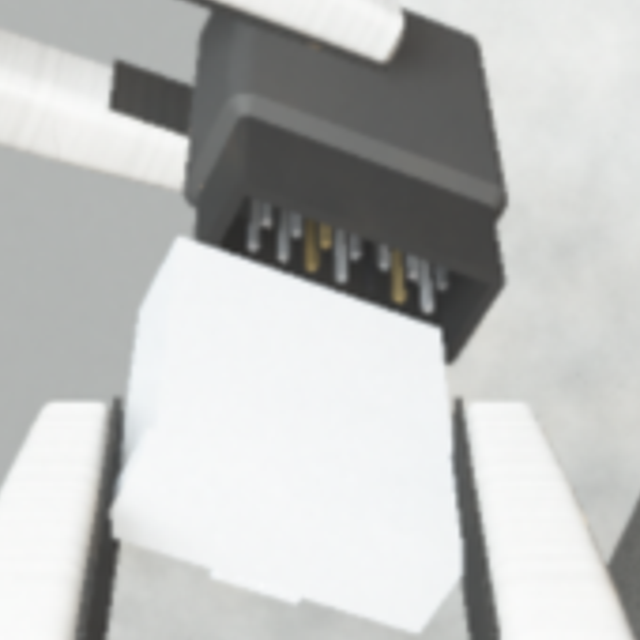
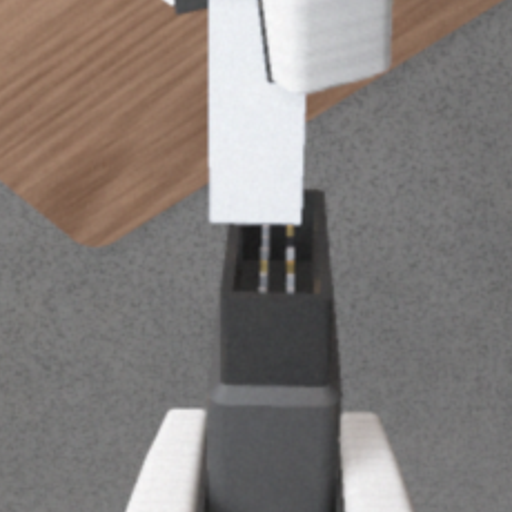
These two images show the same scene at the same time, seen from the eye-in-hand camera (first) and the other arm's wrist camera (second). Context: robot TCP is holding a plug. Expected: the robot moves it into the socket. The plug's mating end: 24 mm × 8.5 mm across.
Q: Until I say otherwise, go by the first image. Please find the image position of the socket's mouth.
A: (348, 277)
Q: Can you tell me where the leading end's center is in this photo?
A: (290, 317)
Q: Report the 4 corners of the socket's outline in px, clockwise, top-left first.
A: (245, 195), (491, 284), (446, 354), (205, 269)
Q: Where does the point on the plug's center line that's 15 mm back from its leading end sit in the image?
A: (288, 446)
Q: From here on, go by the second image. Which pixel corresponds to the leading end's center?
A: (258, 173)
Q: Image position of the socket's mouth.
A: (277, 237)
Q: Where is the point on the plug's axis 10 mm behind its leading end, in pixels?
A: (260, 83)
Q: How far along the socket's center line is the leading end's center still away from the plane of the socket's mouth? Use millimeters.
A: 11 mm
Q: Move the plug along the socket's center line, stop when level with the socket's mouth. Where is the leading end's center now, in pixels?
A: (257, 265)
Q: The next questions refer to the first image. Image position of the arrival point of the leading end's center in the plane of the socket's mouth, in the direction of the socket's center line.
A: (291, 236)
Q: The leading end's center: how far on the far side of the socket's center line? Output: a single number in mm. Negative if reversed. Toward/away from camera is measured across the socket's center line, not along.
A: -5
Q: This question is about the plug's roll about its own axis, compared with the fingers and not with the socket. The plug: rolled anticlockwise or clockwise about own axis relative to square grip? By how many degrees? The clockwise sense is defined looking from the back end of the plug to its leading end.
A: 24° clockwise
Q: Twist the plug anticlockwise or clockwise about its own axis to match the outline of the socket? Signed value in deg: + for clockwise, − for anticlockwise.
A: 0
